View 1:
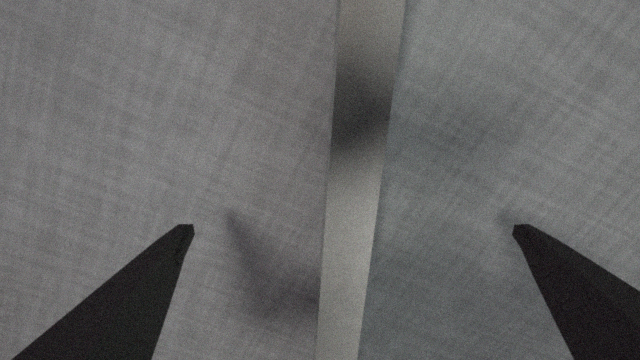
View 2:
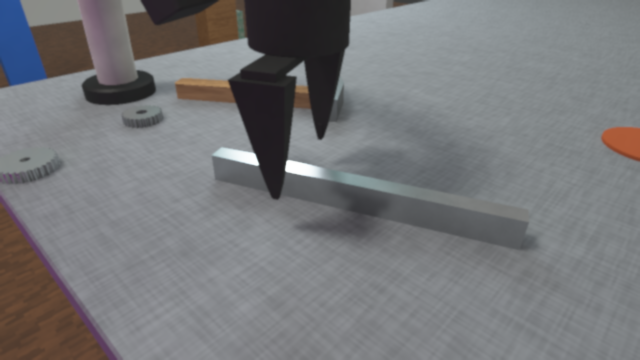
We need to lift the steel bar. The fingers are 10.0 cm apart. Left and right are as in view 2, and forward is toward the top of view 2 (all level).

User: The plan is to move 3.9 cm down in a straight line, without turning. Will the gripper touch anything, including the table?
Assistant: Yes
